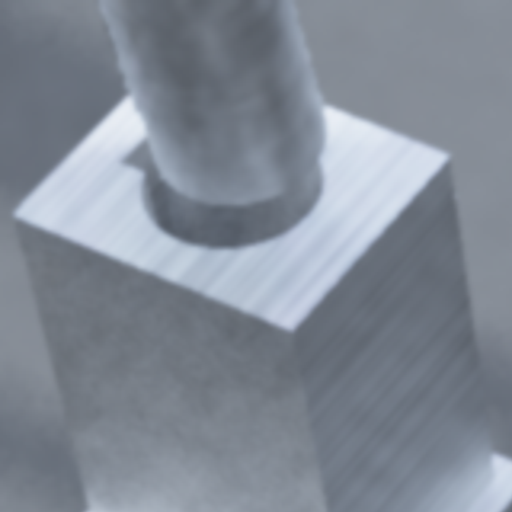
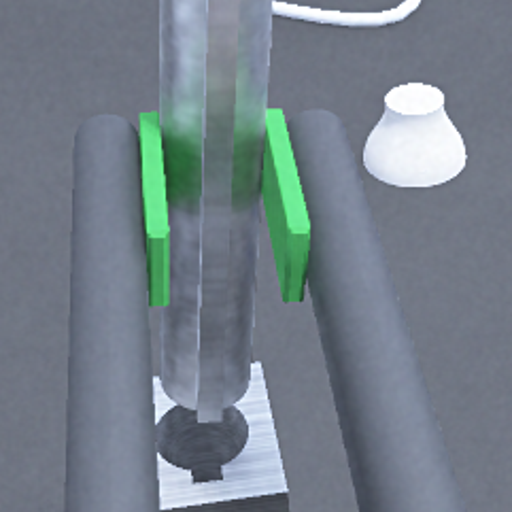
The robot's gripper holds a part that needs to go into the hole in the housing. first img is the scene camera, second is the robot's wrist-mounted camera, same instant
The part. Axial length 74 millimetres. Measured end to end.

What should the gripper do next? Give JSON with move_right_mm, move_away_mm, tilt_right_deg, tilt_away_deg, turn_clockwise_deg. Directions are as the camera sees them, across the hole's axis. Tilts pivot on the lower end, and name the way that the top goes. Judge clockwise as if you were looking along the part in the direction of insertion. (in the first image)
{"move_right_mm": -1.1, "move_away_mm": 3.0, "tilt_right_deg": 5, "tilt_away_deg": 5, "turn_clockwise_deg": -2}
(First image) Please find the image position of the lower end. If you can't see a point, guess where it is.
(241, 138)
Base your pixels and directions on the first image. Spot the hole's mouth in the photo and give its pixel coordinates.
(232, 185)
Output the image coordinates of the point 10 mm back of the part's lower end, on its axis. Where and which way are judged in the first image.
(206, 32)
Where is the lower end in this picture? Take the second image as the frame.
(204, 377)
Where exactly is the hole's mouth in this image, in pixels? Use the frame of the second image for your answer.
(201, 433)
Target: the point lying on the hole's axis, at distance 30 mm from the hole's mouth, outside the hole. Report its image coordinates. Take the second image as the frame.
(174, 248)
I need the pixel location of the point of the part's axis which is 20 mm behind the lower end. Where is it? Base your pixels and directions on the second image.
(208, 252)
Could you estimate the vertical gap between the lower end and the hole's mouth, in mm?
6.7
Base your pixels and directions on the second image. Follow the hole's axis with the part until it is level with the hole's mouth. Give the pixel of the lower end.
(209, 415)
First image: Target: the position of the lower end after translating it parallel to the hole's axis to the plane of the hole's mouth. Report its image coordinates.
(256, 213)
